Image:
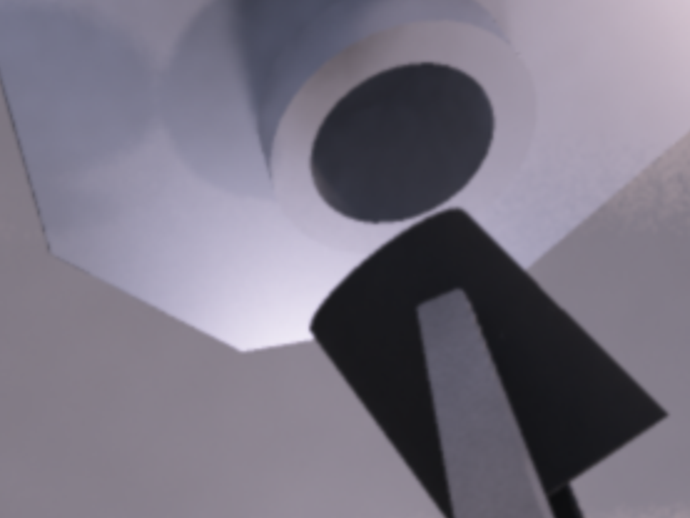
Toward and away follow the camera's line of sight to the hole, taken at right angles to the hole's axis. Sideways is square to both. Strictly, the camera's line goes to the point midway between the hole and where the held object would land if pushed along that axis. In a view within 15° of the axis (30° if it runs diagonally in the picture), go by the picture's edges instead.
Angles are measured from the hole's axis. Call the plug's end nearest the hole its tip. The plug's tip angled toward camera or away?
toward
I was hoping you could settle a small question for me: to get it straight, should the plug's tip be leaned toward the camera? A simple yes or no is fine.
No
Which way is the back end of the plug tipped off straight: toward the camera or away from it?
The back end is tipped away from the camera.
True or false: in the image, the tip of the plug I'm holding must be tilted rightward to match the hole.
True
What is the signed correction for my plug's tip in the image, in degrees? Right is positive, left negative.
16.1°
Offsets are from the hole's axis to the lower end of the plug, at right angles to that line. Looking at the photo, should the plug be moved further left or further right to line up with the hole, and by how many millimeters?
Further right, 8.3 mm
